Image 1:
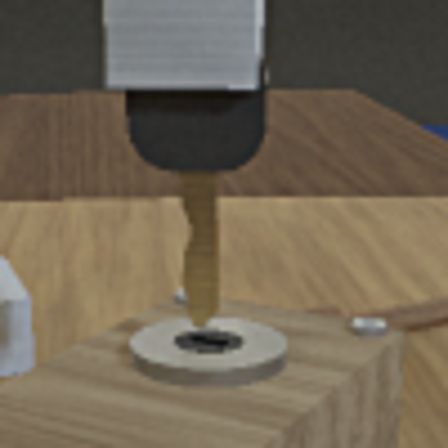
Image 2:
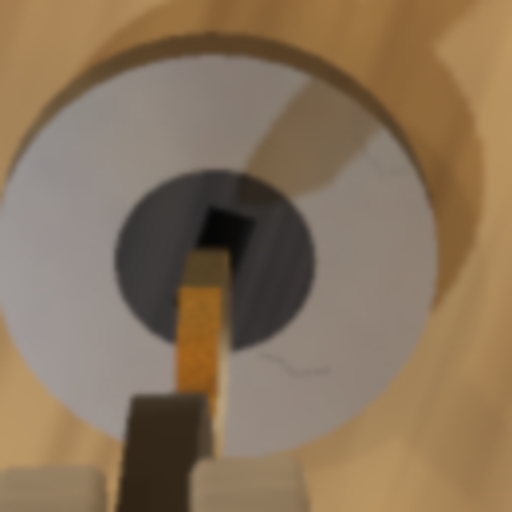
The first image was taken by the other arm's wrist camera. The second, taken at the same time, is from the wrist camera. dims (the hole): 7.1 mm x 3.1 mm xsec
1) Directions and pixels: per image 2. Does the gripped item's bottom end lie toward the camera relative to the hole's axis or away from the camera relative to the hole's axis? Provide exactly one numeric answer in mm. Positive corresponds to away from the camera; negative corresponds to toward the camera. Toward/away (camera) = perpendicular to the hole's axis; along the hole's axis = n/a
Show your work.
Image 2: leading end at [209, 265], hole at [215, 262]
Image 1: leading end at [200, 324], hole at [208, 341]
Let g be the gap along the axis, d the offset away from image 2's camera, and s the offset to the right in image 2
s ≈ -0.3 mm
In image 2 it looks 0.2 mm out along the axis: 0.48 g + 0.88 d = 0.2
In image 1 it looks 2.9 mm out along the axis: 0.94 g - 0.06 d + 0.33 s = 2.9
Solving: g = 3.1 mm, d = -1.5 mm
=> -1.5
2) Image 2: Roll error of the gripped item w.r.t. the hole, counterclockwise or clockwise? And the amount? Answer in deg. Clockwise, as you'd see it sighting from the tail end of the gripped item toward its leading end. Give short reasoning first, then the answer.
Across its leading end, its midline runs from [190, 265] to [229, 264]
Matched to the hole, that would run from [191, 258] to [228, 271]
So it's rolled about 22° counterclockwise
=> Counterclockwise, 22 degrees
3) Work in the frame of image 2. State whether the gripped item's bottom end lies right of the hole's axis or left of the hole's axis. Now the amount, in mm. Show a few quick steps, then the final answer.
Leading end at [209, 265], hole at [215, 262]
Gap along the axis ≈ 3.1 mm
Pushed straight in, it lands at [210, 239]
Its miss has a component of 5.3 px left
Scale that way ≈ 16.37 px/mm
Offset = 5.3 / 16.37 = 0.3 mm
=> Left, 0.3 mm
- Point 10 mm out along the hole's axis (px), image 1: [209, 286]
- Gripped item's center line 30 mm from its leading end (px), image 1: [197, 154]
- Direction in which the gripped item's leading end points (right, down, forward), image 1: [0.02, 0.91, 0.41]
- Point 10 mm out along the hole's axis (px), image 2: [214, 349]
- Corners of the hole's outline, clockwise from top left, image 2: [209, 204], [257, 219], [220, 319], [173, 304]
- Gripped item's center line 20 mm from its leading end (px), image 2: [193, 454]
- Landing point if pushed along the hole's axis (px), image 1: [200, 341]
